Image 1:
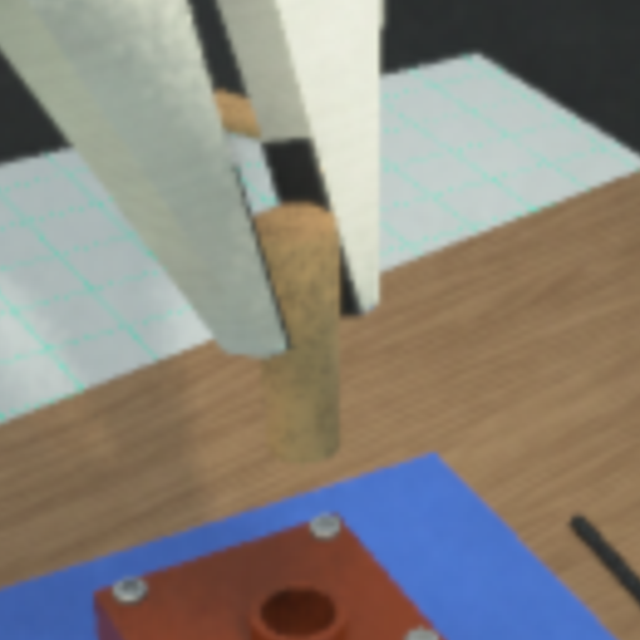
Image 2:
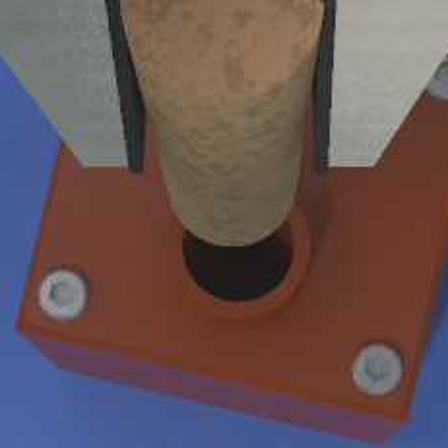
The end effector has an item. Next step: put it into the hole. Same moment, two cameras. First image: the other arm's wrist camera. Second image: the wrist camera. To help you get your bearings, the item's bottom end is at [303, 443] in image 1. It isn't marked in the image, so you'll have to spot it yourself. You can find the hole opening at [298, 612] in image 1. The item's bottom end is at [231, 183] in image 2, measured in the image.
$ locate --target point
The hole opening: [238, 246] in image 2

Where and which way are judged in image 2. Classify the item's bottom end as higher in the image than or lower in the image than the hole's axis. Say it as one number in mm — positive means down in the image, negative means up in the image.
2
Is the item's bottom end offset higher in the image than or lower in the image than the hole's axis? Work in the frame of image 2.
lower
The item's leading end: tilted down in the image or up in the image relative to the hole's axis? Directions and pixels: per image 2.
down
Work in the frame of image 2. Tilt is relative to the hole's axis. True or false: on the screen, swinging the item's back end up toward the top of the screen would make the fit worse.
True
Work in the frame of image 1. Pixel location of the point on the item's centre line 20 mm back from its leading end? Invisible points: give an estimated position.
[299, 339]
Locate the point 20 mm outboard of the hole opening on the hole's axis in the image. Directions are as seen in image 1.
[297, 524]
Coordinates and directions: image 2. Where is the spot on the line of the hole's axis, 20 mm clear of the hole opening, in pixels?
[234, 207]
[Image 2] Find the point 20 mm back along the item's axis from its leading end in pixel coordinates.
[228, 109]
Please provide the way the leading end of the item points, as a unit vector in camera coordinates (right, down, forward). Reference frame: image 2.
[-0.01, 0.07, 1.00]
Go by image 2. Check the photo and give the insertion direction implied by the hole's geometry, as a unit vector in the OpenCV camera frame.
[-0.01, 0.02, 1.00]
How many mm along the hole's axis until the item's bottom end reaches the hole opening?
38 mm
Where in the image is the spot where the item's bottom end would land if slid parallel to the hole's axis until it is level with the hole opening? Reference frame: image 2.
[239, 261]
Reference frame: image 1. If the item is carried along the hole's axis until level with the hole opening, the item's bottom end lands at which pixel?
[306, 617]
